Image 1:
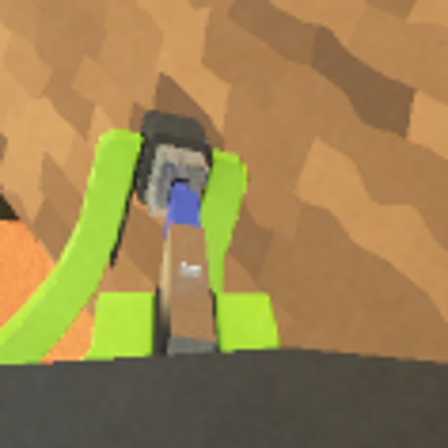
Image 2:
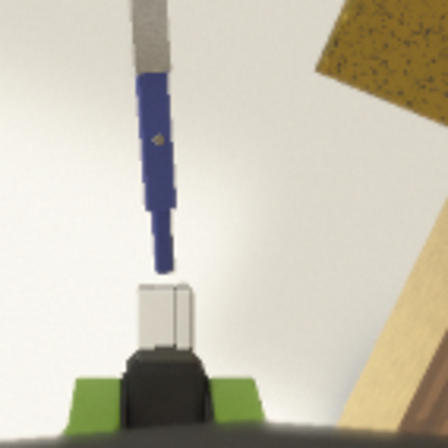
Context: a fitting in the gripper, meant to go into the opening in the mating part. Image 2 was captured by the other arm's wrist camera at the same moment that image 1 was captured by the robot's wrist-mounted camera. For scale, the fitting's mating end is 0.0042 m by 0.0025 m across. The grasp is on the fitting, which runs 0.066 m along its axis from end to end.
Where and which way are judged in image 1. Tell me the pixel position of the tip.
(180, 196)
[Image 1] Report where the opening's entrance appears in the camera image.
(179, 192)
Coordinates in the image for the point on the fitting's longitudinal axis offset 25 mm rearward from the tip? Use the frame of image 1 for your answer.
(182, 247)
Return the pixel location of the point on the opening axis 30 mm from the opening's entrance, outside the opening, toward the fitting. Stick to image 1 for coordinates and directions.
(196, 258)
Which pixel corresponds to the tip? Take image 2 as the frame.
(165, 272)
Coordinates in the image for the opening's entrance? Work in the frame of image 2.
(164, 286)
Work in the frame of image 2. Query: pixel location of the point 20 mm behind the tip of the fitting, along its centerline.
(154, 122)
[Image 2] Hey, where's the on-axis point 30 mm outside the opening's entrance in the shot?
(164, 60)
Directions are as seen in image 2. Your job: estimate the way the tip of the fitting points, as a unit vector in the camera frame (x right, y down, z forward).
[0.08, 0.99, 0.13]
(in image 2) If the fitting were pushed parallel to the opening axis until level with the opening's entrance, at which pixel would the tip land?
(165, 286)
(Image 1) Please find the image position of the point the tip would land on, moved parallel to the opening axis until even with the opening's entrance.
(179, 192)
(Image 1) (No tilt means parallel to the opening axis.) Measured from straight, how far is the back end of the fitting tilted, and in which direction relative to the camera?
1.9°, toward the camera
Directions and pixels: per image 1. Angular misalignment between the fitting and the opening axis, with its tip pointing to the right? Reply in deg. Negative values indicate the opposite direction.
3.4
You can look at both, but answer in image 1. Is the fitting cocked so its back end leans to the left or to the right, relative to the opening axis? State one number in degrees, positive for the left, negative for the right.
3.4
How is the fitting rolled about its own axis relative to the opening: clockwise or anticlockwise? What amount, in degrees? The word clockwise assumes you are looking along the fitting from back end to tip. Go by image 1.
Unclear from this view: somewhere between 5.0° clockwise and 29.0° anticlockwise. A closer look or another angle would help.
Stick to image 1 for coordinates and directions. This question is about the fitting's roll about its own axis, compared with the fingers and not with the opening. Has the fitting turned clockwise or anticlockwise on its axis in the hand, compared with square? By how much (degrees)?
Can't tell exactly from this view: somewhere between 38.0° clockwise and 4.0° clockwise. I'd look again from closer, or from another side.
